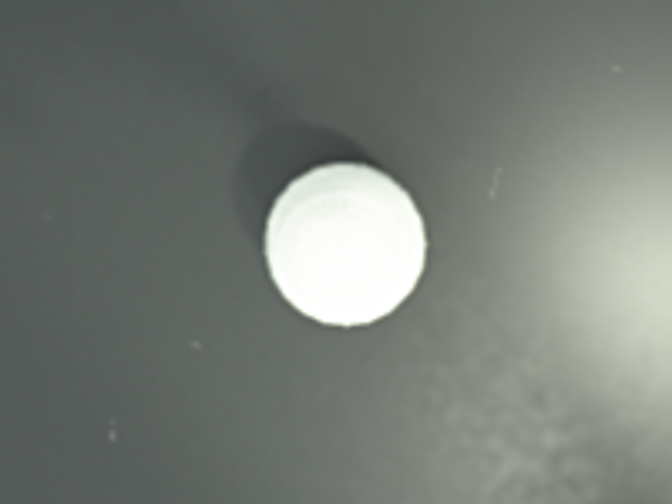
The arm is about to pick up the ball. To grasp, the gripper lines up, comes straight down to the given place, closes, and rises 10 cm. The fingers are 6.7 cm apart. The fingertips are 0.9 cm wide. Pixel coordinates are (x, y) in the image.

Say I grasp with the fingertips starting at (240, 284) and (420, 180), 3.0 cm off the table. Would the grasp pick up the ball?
Yes.
